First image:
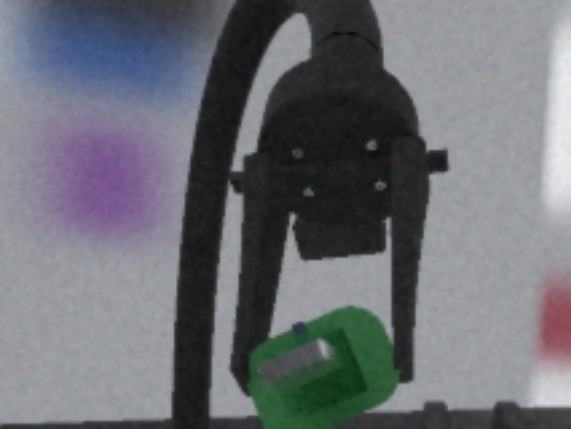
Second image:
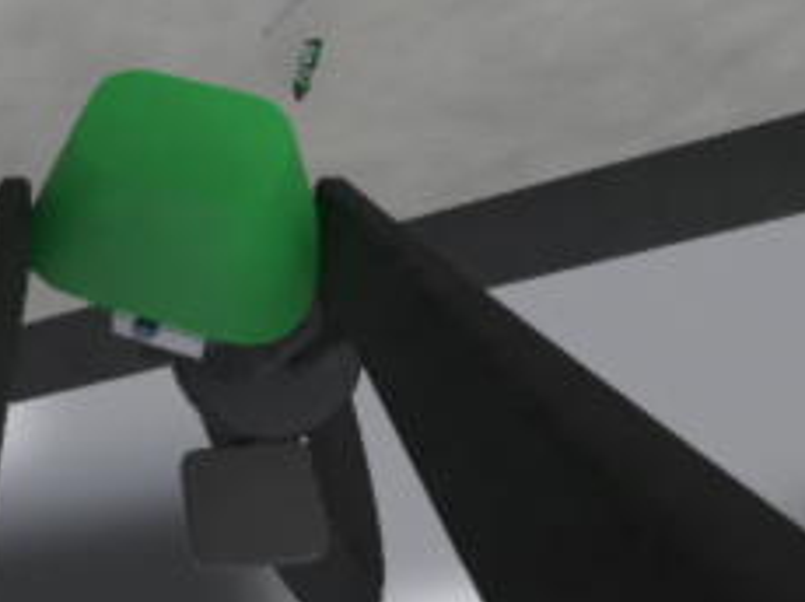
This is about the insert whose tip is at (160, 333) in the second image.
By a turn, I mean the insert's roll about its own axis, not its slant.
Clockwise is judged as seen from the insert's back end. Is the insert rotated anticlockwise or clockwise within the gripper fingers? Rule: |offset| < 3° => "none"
Clockwise
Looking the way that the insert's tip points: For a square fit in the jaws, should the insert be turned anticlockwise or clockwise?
Anticlockwise
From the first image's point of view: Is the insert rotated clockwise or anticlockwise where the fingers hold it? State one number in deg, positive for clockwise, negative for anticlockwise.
-18.7
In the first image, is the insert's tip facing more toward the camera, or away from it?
Toward
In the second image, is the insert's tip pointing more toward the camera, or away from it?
Away
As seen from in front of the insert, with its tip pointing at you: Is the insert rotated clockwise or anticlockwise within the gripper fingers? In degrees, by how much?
Anticlockwise, 18.7°
